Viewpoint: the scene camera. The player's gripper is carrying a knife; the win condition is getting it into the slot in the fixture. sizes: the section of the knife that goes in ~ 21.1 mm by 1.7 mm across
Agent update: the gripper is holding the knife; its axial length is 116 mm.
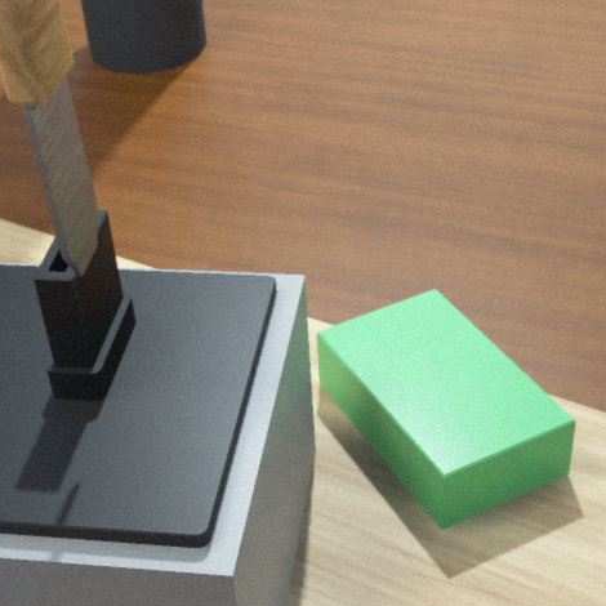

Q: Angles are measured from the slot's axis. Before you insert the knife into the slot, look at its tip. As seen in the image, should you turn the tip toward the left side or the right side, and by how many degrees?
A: The left side, 2.5 degrees

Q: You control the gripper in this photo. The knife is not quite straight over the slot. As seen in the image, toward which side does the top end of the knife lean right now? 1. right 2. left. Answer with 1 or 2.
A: 2

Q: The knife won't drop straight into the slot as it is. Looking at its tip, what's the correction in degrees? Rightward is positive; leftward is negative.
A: -2.5°

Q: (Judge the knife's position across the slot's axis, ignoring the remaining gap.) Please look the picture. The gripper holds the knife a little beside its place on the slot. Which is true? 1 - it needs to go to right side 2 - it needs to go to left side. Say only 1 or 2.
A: 2

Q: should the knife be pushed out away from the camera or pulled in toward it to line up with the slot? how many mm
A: pushed out away from the camera, 15 mm

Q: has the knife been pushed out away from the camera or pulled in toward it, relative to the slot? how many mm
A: pulled in toward the camera, 15 mm

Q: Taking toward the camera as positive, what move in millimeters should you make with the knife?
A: -15 mm
